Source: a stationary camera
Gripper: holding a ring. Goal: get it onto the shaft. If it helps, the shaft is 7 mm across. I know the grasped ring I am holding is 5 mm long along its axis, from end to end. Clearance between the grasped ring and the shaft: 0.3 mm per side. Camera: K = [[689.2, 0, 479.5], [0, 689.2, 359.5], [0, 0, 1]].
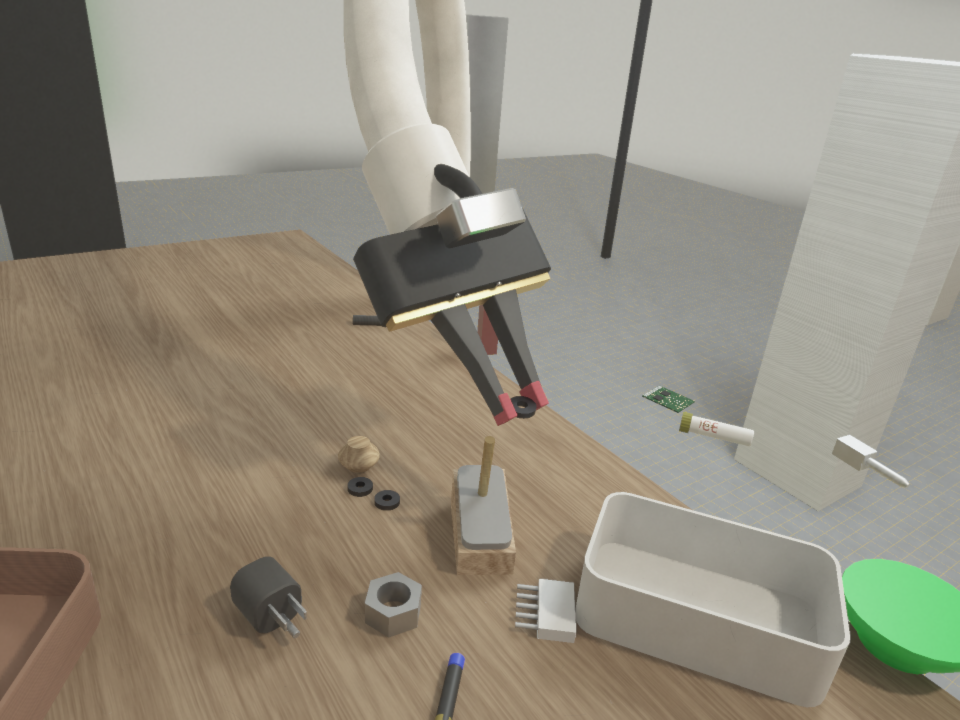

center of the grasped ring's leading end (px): (521, 409)
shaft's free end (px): (489, 439)
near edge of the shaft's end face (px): (489, 443)
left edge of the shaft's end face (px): (484, 438)
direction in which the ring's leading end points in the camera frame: [-0.10, 0.83, 0.55]
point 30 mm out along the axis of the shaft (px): (494, 405)
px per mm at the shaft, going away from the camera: 1.1
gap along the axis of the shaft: 8.1 mm
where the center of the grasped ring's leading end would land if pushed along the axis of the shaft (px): (519, 418)
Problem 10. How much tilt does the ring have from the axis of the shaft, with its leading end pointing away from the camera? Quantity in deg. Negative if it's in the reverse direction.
-5
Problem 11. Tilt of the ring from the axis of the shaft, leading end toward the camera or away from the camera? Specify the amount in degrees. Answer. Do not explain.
toward, 5°
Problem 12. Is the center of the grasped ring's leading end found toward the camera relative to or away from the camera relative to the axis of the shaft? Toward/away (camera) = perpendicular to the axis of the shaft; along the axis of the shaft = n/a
away
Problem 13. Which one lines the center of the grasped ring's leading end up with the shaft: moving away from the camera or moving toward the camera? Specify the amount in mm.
toward, 24.7 mm
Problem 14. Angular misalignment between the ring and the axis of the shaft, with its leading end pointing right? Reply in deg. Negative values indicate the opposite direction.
0
